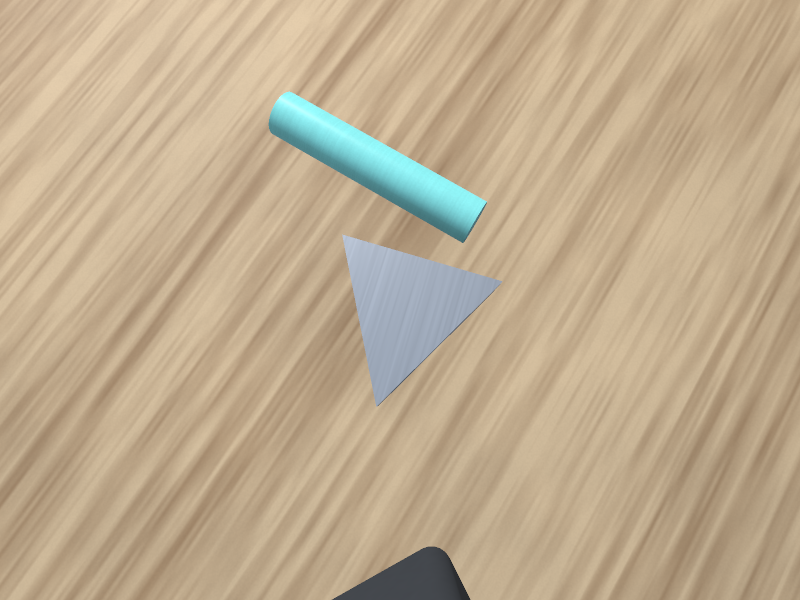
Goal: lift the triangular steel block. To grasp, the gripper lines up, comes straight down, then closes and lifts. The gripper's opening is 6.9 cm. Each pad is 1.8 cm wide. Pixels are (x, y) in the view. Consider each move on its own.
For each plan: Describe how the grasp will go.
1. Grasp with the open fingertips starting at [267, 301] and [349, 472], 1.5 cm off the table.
The fingers miss it, and close on air.
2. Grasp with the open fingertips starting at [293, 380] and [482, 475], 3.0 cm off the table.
The fingers miss it, and close on air.
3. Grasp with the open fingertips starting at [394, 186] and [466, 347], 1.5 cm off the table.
A finger hits the plastic rod on the way in.
